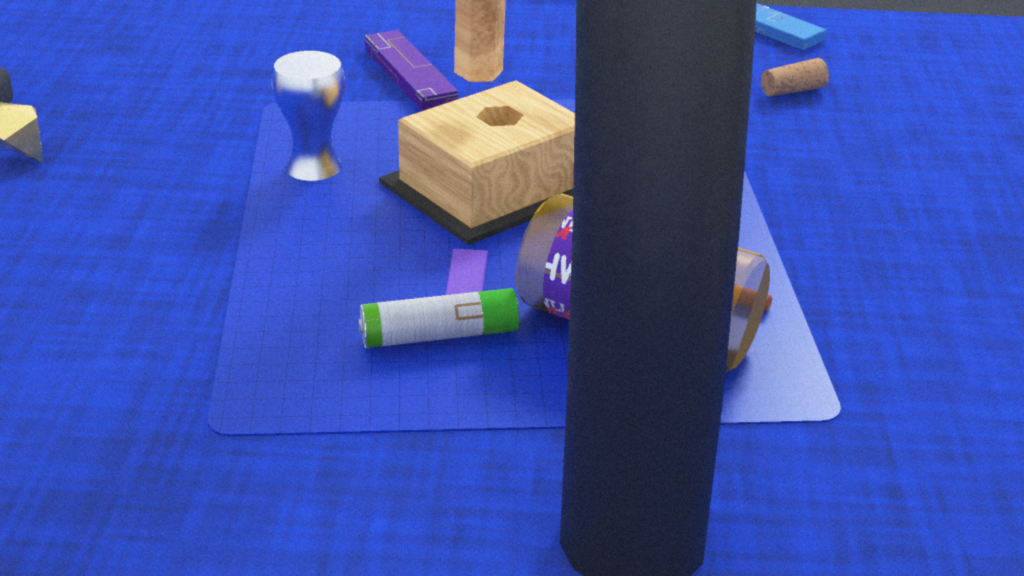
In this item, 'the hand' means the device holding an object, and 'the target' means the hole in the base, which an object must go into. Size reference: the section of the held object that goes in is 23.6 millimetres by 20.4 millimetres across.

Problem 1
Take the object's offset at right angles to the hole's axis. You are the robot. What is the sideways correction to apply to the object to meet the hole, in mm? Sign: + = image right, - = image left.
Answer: +10.7 mm
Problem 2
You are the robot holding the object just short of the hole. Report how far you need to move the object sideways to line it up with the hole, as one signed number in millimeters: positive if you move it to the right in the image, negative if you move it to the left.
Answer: +10.7 mm
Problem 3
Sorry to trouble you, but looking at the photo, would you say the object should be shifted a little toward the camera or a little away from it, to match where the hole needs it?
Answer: toward
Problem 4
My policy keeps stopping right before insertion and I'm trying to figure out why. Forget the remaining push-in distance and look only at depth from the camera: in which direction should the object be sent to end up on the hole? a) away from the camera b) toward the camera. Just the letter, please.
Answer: b
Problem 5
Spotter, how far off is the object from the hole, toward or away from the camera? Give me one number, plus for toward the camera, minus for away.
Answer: -6.0 mm
